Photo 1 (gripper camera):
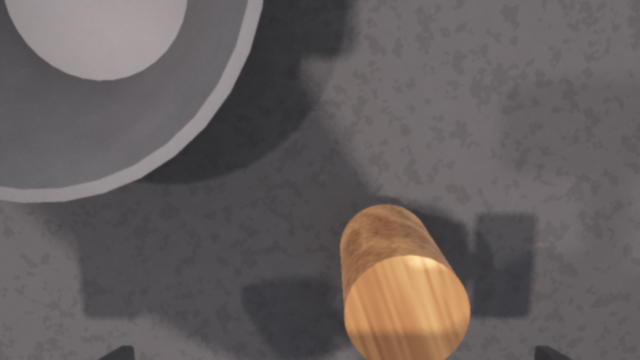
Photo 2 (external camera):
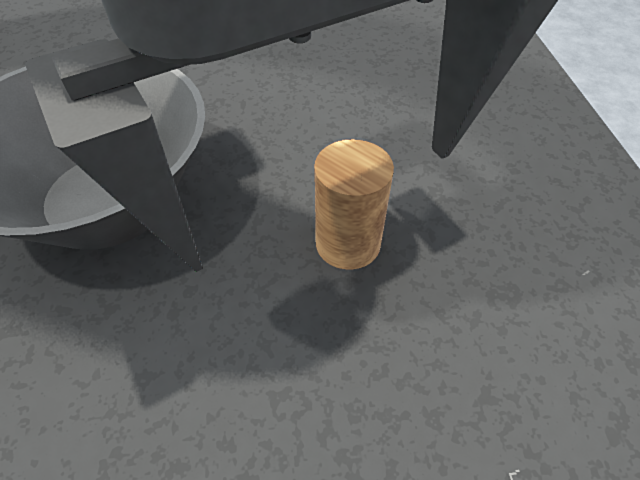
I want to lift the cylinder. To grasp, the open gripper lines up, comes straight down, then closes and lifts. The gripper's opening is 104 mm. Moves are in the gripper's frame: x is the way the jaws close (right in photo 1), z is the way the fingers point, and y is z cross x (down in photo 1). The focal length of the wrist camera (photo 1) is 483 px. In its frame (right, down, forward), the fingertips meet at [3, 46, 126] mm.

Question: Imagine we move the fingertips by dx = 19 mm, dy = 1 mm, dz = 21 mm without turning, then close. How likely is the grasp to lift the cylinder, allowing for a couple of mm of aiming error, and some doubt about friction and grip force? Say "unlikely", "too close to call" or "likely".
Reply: too close to call

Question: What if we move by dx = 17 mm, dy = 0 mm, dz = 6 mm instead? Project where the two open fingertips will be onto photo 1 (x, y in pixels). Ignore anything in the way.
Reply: [204, 345] and [588, 345]

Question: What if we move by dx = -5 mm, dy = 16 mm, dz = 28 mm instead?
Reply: [159, 353] and [480, 353]
